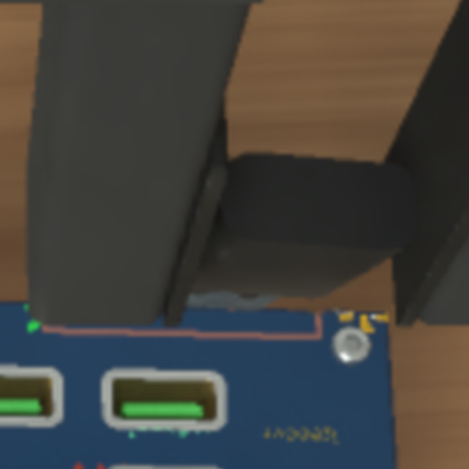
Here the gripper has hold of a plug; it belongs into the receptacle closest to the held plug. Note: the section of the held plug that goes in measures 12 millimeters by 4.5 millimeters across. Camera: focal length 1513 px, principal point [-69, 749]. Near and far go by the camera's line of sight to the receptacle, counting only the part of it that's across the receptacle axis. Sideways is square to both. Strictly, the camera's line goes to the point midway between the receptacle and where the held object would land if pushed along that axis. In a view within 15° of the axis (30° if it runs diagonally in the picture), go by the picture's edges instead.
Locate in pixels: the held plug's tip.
[204, 285]
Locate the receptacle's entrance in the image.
[164, 399]
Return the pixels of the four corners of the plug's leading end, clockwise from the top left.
[149, 259], [261, 267], [259, 311], [148, 303]
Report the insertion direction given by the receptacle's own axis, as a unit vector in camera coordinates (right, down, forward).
[-0.05, 0.20, 0.98]
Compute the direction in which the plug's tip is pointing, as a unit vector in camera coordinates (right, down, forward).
[-0.16, -0.06, 0.99]
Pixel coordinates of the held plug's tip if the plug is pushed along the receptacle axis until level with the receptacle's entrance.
[151, 400]
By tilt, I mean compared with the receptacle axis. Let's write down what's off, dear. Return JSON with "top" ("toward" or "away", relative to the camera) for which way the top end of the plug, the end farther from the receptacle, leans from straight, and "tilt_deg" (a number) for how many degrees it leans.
{"top": "toward", "tilt_deg": 11}
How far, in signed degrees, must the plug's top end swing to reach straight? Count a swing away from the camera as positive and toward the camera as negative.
+11°
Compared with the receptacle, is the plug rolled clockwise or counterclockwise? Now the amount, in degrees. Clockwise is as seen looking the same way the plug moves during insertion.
0 degrees
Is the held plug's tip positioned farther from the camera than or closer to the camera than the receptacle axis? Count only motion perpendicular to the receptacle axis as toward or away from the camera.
Closer
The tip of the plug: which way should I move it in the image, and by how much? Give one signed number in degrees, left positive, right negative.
-12°
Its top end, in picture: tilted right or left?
right
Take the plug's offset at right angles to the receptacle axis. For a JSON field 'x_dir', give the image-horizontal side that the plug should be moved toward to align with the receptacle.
right
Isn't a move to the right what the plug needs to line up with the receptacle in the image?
Yes
